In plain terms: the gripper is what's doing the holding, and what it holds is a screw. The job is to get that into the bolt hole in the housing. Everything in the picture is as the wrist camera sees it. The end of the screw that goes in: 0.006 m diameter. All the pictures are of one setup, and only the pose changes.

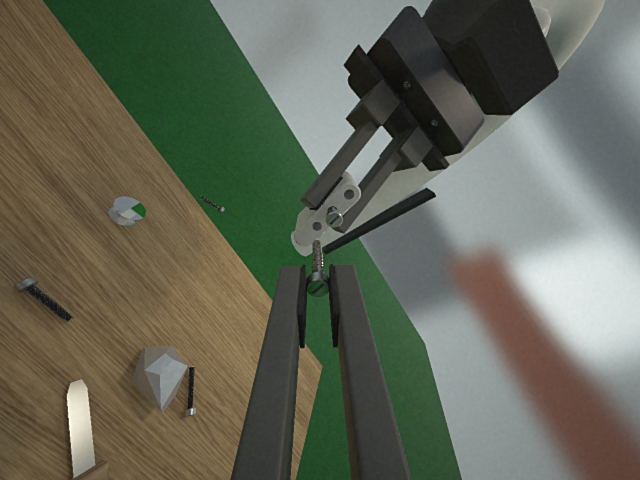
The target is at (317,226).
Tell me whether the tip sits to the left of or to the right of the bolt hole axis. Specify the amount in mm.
0.0 mm
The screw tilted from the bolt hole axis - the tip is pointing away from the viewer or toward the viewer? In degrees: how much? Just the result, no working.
0°
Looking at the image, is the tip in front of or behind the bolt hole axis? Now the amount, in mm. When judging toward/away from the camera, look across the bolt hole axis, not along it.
0.0 mm
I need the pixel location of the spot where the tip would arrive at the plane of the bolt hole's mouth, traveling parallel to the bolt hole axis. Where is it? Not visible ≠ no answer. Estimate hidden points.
(317,226)

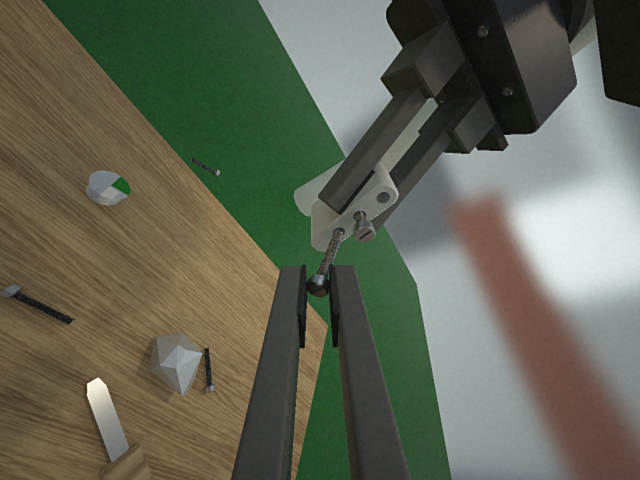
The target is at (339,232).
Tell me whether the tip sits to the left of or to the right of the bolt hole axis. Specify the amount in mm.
left, 0.3 mm
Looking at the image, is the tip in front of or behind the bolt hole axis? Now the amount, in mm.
in front, 0.1 mm
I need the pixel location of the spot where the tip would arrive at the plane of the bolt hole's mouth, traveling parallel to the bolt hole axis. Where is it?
(338,231)

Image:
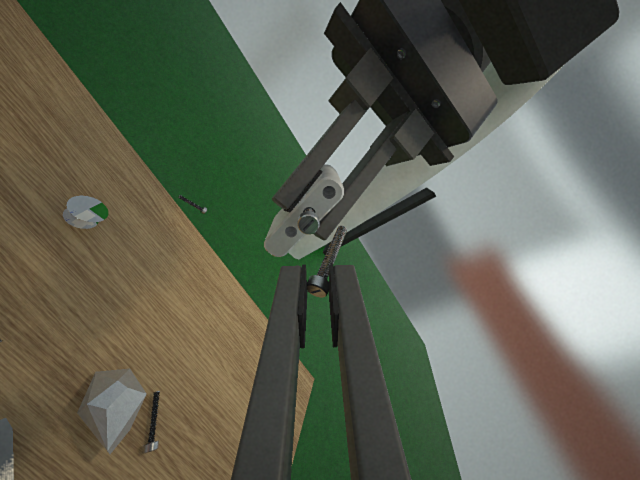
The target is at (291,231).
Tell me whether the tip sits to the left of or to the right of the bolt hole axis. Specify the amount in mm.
right, 30.9 mm
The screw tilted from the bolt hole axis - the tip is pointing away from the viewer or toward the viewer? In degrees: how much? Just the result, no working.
toward, 22°
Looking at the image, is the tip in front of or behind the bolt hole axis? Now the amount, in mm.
in front, 2.4 mm
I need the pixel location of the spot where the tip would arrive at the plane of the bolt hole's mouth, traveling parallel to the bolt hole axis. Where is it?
(342,227)

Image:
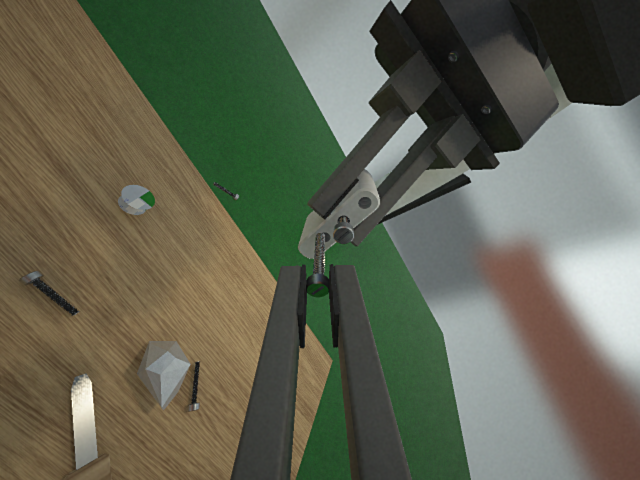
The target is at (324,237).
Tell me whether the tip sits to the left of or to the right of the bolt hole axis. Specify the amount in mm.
left, 2.7 mm
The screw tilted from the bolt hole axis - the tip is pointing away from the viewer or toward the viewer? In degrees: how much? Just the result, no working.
toward, 4°
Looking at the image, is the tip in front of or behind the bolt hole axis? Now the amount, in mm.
in front, 0.9 mm
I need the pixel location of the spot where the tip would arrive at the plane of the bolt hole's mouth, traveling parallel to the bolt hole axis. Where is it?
(320,235)

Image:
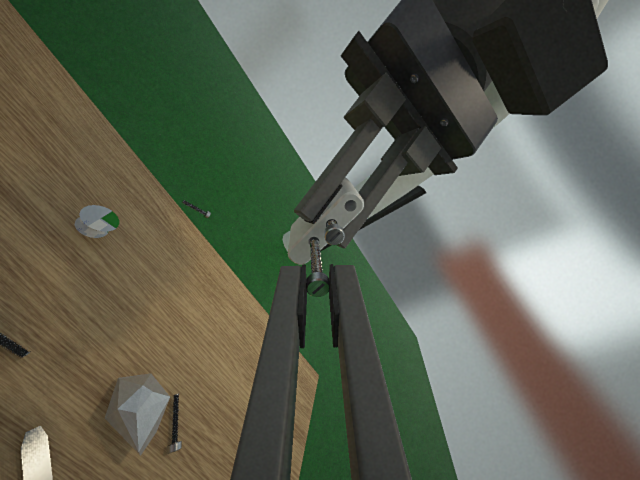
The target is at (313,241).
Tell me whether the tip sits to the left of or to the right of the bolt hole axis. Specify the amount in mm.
right, 0.4 mm
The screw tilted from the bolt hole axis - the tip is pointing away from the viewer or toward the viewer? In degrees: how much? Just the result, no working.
0°
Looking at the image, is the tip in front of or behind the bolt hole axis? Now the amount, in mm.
in front, 0.5 mm
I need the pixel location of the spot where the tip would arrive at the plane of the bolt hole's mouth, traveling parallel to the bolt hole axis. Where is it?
(314,240)

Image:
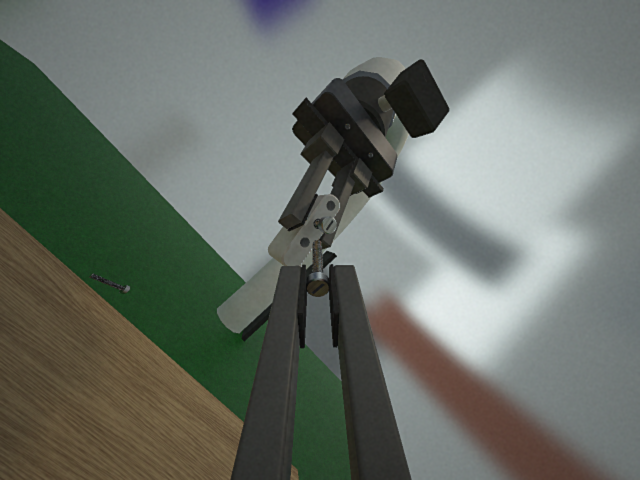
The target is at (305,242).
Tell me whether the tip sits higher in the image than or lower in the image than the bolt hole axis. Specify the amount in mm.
higher, 1.8 mm
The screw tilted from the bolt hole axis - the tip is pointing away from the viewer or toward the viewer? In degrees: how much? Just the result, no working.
away, 17°
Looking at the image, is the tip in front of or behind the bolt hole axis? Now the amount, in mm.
behind, 1.0 mm
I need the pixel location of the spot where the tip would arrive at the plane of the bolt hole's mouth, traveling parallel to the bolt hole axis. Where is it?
(307,240)

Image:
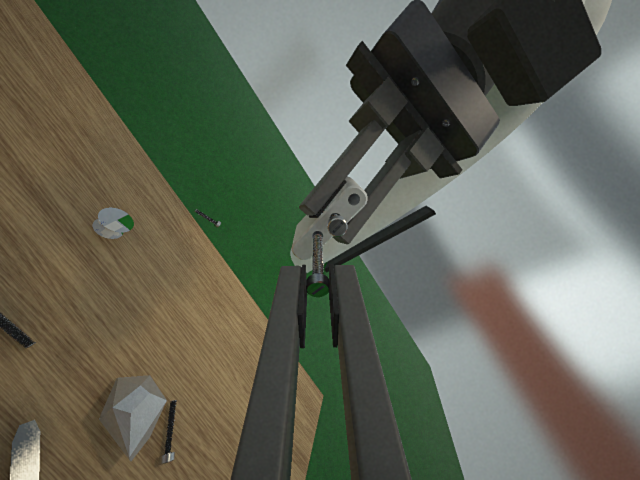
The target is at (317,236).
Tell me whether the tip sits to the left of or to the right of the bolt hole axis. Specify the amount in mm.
right, 0.1 mm
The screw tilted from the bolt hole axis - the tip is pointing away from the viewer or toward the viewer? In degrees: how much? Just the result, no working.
toward, 12°
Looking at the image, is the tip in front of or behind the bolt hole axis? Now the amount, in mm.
in front, 1.4 mm
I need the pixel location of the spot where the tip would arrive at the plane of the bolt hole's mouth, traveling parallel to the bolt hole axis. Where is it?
(317,234)
